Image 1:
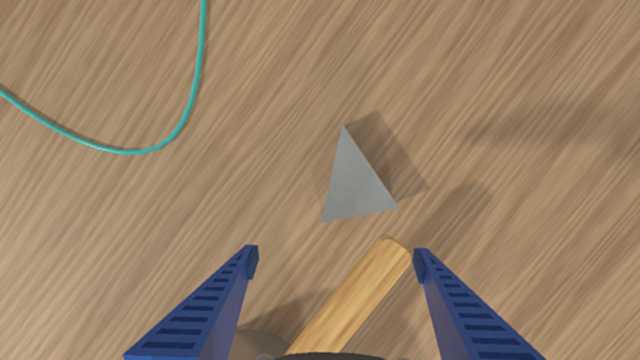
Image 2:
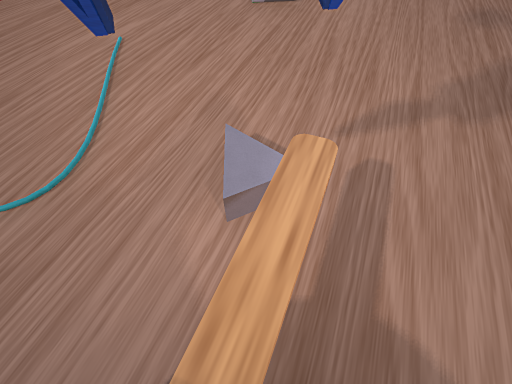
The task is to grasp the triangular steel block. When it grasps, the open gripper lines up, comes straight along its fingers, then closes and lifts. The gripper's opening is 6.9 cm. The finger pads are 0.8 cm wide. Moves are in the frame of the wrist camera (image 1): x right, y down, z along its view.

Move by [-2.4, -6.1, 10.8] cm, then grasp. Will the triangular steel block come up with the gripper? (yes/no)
no

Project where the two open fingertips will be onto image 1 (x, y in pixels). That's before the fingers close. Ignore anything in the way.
[250, 141] and [342, 142]

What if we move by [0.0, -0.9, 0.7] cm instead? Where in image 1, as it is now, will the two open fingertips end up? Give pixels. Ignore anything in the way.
[261, 230] and [409, 232]

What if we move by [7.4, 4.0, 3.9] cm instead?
[403, 309] and [529, 312]
